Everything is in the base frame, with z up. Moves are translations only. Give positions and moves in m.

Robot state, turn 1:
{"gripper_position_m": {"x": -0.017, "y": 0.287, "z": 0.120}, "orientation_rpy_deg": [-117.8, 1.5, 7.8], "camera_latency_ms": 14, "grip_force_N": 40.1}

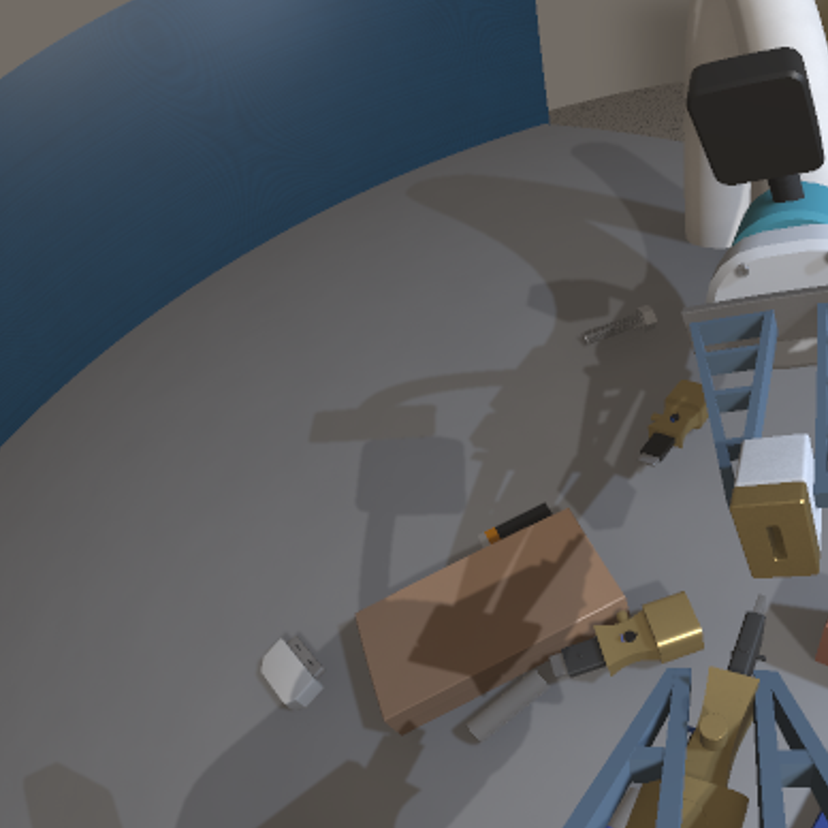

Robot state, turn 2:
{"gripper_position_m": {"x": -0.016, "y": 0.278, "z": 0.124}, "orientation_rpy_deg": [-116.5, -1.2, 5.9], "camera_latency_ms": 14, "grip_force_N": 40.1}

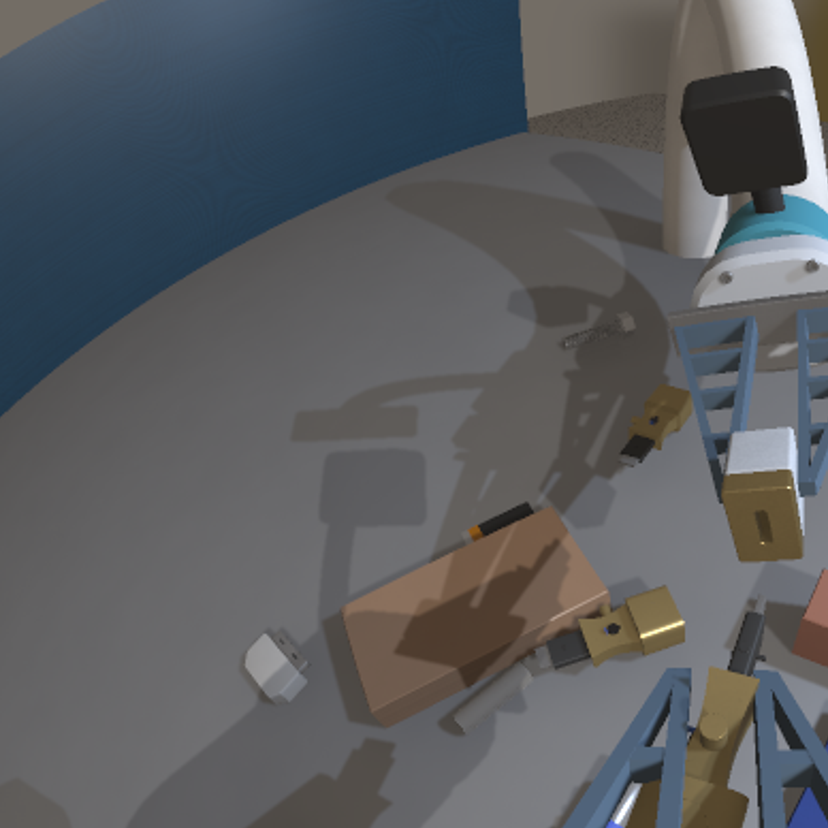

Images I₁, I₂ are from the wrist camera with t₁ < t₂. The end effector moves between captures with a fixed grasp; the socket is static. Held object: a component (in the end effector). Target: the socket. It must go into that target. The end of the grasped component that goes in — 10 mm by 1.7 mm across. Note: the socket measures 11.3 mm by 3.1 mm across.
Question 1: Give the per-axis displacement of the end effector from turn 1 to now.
{"x": 0.001, "y": -0.009, "z": 0.004}

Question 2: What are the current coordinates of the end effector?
{"x": -0.016, "y": 0.278, "z": 0.124}

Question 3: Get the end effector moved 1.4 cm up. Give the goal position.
{"x": -0.016, "y": 0.278, "z": 0.138}
